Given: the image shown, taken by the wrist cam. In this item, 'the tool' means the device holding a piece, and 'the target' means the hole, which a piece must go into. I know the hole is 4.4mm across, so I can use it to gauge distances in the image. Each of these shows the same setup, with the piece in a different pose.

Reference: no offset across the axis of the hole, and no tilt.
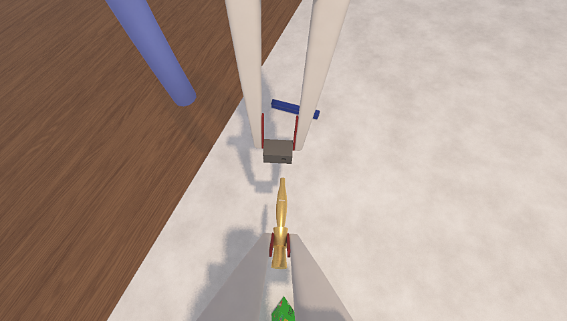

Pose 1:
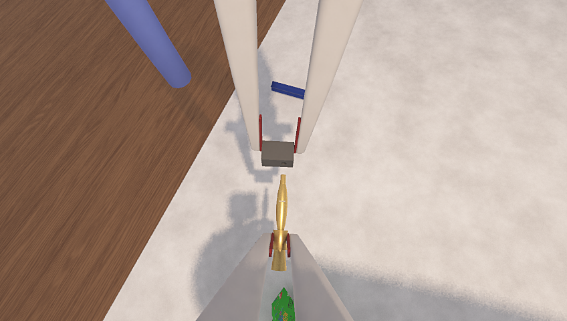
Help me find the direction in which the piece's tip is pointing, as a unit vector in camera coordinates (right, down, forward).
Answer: [0.05, -0.95, 0.30]
